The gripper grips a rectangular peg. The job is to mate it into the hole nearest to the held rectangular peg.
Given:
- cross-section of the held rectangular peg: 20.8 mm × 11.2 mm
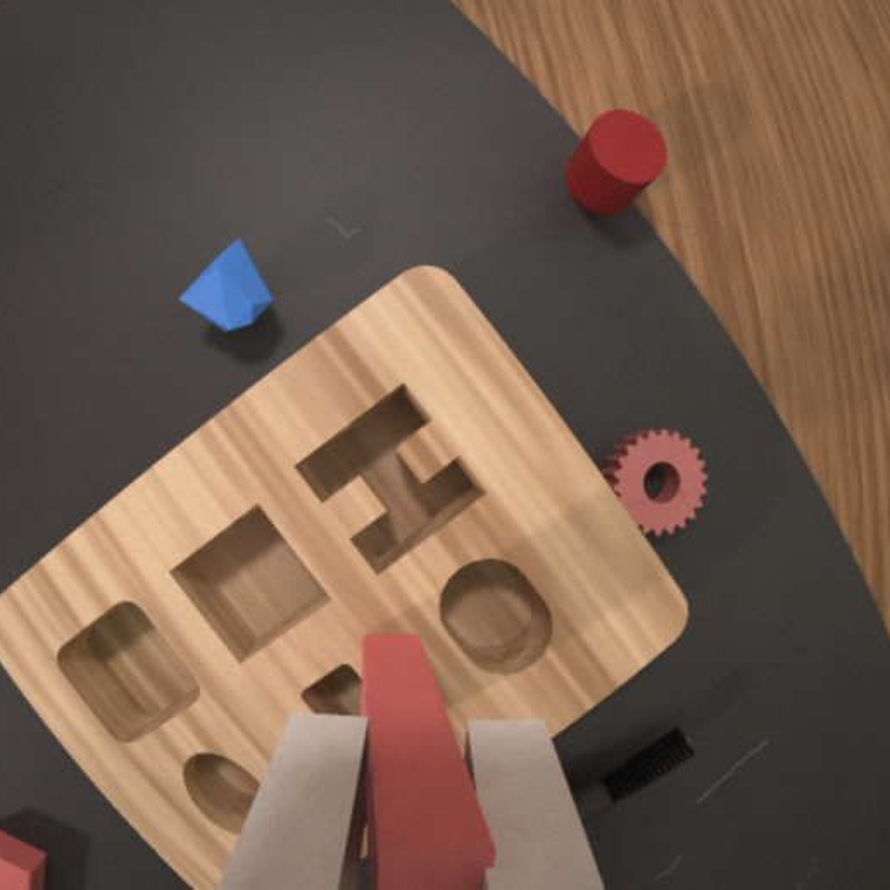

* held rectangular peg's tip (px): (390, 682)
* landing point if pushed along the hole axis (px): (390, 681)
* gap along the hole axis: 0.6 mm
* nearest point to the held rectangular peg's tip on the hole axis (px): (355, 719)
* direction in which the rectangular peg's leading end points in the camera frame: [-0.05, 0.01, 1.00]
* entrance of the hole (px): (355, 717)
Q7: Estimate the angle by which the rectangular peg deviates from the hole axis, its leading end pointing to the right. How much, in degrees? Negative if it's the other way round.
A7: -3.2
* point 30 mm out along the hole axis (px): (347, 792)
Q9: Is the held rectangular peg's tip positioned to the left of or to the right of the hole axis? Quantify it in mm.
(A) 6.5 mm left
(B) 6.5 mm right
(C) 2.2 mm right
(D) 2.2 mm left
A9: B
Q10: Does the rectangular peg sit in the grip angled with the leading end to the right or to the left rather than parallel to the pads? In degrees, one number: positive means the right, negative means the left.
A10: -6.2
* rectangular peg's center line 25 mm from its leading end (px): (400, 739)
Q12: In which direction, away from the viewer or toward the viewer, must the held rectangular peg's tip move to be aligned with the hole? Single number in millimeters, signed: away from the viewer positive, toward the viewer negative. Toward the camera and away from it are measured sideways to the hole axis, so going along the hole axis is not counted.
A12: 8.4
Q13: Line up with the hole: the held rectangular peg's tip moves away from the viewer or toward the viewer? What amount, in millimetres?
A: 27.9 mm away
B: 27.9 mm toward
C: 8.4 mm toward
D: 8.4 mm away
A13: D
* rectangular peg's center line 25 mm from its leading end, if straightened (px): (391, 738)
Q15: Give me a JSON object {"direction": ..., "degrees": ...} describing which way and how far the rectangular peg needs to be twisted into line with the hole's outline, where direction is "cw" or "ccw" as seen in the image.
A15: {"direction": "ccw", "degrees": 38.6}
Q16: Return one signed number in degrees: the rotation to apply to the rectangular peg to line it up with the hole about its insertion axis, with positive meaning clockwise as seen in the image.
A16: -38.6
